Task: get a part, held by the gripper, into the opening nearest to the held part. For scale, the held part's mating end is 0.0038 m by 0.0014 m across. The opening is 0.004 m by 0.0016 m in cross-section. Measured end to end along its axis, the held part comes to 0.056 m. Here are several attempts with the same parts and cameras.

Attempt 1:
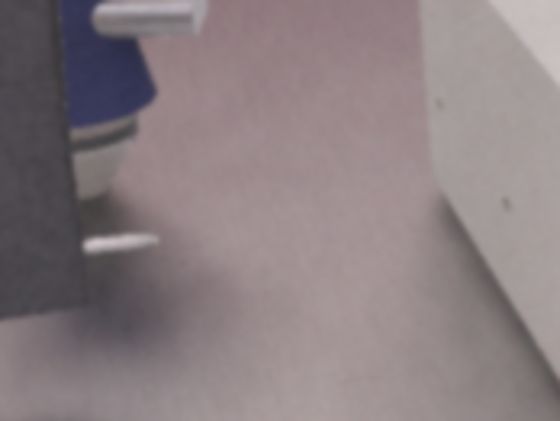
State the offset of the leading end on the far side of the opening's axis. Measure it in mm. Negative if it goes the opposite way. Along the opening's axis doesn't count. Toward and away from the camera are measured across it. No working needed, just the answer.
-1
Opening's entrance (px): (506, 203)
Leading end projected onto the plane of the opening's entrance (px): (506, 186)
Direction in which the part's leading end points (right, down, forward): [0.98, -0.11, 0.19]

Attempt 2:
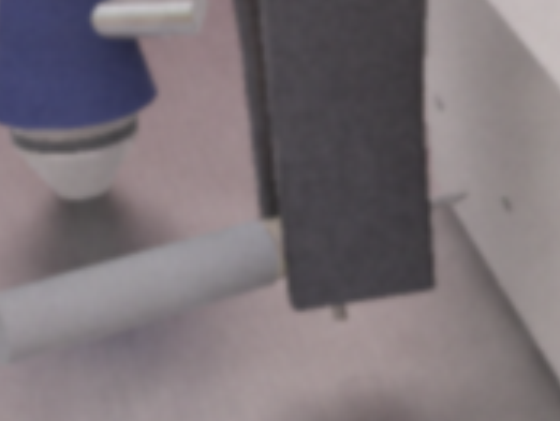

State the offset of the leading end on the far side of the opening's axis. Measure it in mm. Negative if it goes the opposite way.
-1
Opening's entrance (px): (506, 203)
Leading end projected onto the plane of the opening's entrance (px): (505, 188)
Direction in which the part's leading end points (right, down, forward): [0.79, -0.25, 0.57]

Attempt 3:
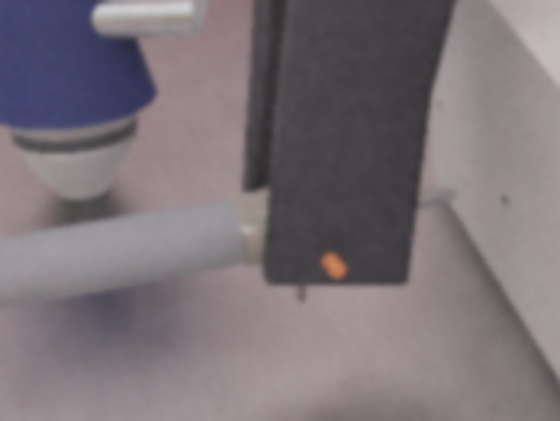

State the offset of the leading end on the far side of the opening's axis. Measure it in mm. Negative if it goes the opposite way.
-2
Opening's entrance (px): (506, 203)
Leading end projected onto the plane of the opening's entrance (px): (507, 185)
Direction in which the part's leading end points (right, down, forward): [0.89, -0.17, 0.42]

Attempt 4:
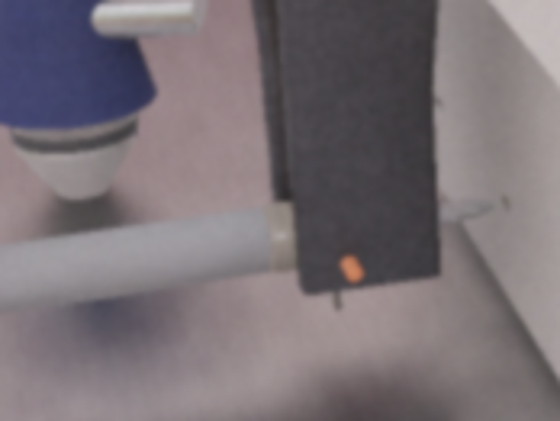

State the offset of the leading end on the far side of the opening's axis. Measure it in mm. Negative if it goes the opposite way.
0
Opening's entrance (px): (506, 203)
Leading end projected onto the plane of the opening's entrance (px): (506, 203)
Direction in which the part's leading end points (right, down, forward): [0.95, -0.15, 0.29]

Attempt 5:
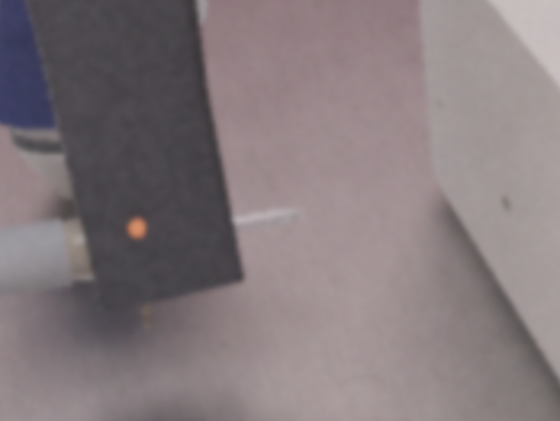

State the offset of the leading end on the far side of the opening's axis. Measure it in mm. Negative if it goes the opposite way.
-1
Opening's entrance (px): (506, 203)
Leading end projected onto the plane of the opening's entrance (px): (504, 182)
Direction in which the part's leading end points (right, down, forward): [0.95, -0.16, 0.25]

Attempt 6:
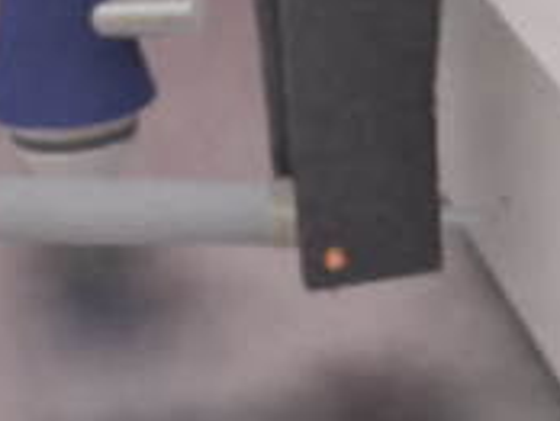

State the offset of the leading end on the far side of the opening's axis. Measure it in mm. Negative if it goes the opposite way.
1
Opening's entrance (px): (506, 203)
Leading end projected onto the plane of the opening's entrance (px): (507, 215)
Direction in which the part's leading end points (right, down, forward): [0.99, 0.02, 0.15]

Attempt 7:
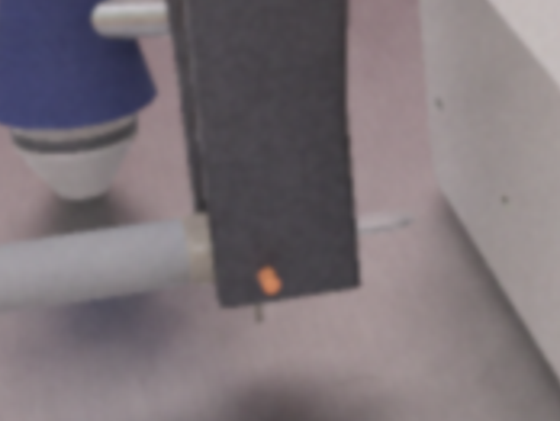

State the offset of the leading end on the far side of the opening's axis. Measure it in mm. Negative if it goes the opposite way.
0
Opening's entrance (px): (506, 203)
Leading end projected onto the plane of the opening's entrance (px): (506, 203)
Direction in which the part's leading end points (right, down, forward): [0.95, -0.15, 0.29]

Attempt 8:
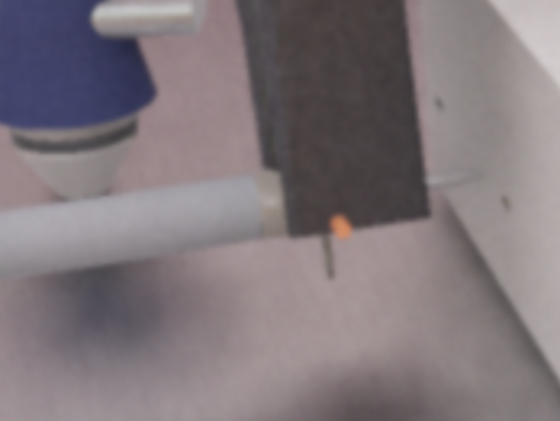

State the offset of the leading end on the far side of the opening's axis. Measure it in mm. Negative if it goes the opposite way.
0
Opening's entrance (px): (506, 203)
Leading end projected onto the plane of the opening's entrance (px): (500, 170)
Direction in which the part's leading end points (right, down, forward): [0.95, -0.15, 0.28]
